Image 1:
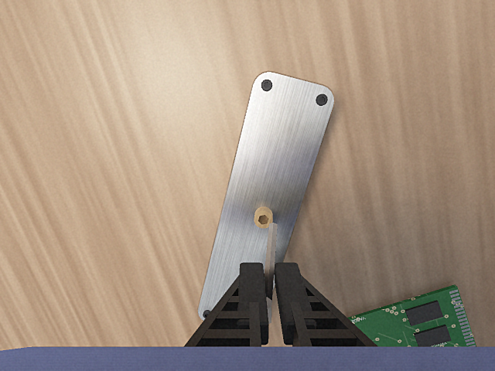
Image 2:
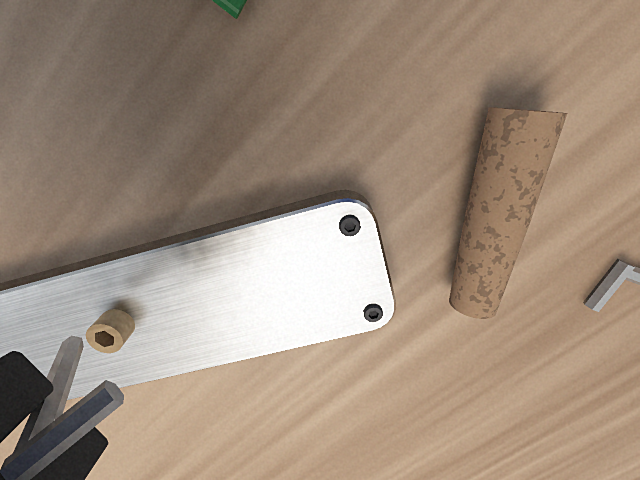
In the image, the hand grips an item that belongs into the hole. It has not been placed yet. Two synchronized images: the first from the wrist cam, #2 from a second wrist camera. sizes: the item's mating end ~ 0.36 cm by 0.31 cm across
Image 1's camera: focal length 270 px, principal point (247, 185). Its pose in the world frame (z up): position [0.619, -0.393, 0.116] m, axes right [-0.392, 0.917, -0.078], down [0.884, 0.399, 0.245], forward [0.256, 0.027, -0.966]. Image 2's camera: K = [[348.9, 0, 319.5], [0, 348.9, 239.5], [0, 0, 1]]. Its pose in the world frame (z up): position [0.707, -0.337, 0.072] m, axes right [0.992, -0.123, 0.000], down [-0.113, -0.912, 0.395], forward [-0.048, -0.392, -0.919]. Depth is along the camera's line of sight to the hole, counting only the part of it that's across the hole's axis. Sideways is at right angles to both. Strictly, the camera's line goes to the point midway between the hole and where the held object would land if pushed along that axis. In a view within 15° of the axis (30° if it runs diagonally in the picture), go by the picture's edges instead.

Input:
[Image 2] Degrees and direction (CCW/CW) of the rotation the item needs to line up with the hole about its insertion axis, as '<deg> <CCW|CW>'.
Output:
14 CW
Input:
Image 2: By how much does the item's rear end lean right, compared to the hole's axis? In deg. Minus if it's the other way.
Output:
+11
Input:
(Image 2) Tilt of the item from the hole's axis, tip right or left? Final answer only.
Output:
Left
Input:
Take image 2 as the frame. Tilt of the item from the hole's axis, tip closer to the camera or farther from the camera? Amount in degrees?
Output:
27° farther
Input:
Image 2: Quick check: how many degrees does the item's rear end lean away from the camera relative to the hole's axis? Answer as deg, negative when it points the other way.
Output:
-27
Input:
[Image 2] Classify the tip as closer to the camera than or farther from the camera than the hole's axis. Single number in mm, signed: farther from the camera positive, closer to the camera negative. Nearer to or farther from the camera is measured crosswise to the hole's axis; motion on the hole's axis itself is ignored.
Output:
-0.9
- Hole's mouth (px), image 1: (263, 219)
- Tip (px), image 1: (273, 225)
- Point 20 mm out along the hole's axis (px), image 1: (262, 241)
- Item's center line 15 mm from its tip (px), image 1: (270, 259)
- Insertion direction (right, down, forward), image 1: [0.08, -0.24, 0.97]
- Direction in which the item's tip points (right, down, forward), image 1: [0.13, -0.68, 0.72]
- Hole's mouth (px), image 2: (104, 339)
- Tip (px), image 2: (73, 343)
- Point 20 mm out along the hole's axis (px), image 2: (32, 422)
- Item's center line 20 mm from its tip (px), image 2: (50, 404)
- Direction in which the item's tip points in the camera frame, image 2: [-0.45, -0.17, 0.87]
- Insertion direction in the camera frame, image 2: [0.00, -0.39, 0.92]
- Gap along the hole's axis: 5.5 mm
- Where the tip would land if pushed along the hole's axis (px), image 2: (90, 326)
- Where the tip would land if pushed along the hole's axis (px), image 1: (273, 219)
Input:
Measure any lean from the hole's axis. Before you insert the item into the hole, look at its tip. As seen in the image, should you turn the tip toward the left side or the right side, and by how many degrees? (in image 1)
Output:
The left side, 4 degrees
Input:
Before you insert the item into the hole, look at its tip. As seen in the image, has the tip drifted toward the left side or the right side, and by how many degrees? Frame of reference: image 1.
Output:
The right side, 4 degrees
